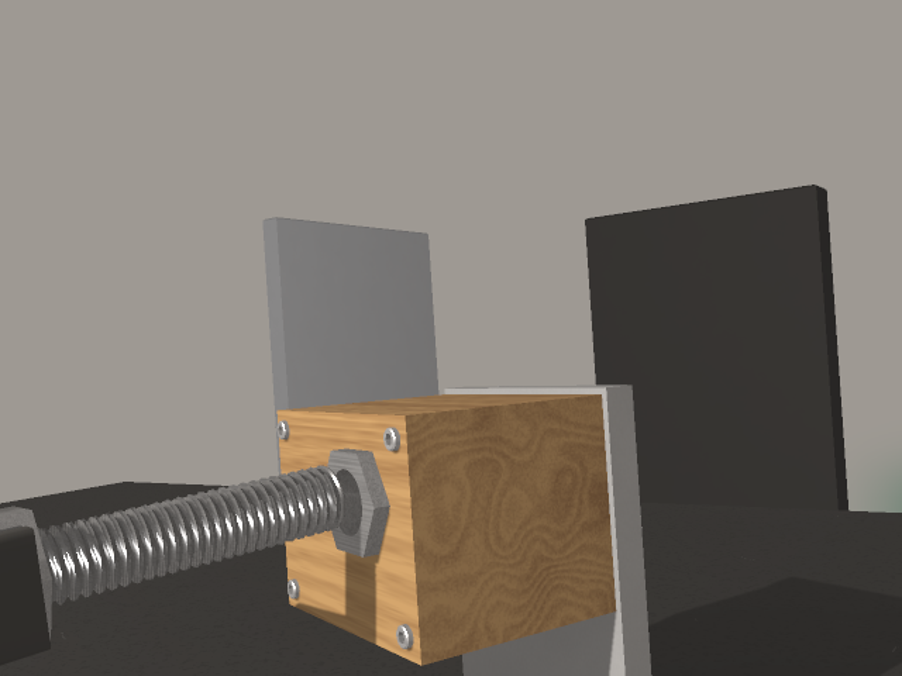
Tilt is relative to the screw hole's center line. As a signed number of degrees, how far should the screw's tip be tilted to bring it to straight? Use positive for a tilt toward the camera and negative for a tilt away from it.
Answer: +4°

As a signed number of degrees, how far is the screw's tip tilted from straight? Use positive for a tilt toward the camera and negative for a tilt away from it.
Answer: -4°

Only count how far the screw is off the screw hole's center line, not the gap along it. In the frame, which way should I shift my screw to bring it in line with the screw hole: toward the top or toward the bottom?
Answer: bottom

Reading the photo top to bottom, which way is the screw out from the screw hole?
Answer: Toward the top

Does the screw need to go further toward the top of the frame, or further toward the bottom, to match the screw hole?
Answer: Further toward the bottom

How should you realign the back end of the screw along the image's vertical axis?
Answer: Tilt it up

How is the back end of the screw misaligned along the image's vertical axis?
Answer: Tilted down

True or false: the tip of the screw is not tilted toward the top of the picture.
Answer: False
